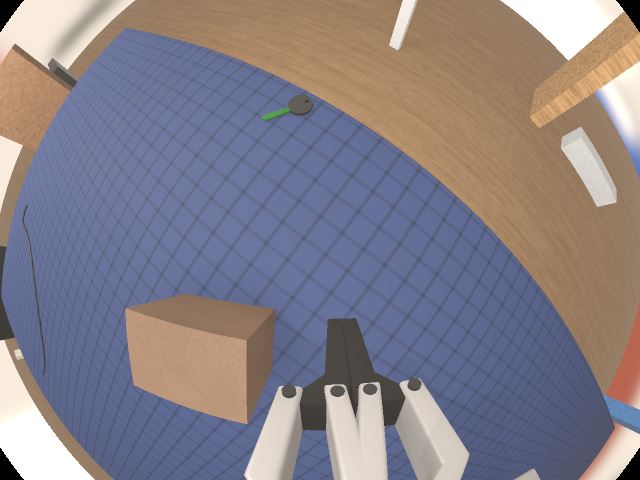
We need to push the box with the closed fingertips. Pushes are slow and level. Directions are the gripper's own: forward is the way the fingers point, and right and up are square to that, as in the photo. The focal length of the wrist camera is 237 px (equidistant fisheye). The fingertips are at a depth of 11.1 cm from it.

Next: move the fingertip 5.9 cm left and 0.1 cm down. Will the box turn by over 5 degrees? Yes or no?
Yes

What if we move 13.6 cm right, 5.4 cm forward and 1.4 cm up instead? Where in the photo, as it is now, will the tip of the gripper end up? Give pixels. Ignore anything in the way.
(496, 261)

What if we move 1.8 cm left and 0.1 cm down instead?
(304, 334)

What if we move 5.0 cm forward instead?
(335, 288)

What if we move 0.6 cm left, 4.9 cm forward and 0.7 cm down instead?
(327, 299)
